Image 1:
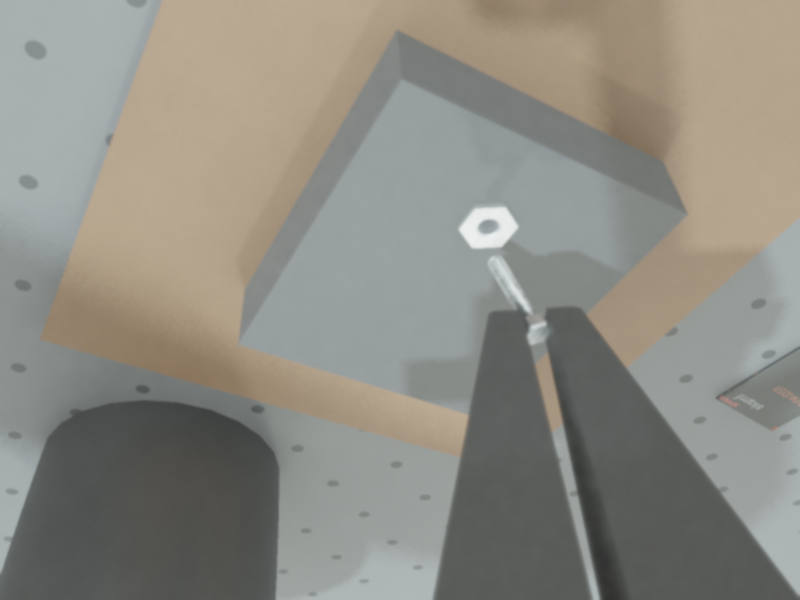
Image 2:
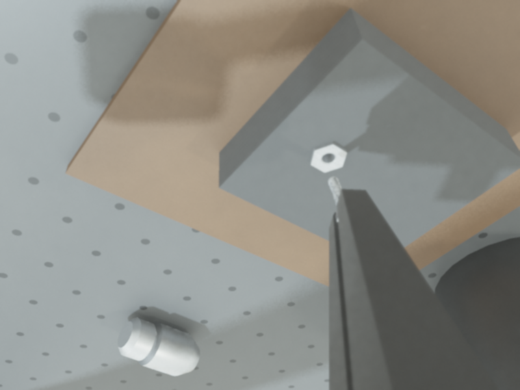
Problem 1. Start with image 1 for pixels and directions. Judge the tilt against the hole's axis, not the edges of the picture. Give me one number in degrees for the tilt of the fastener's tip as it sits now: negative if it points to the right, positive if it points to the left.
+14°

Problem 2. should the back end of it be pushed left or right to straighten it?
left
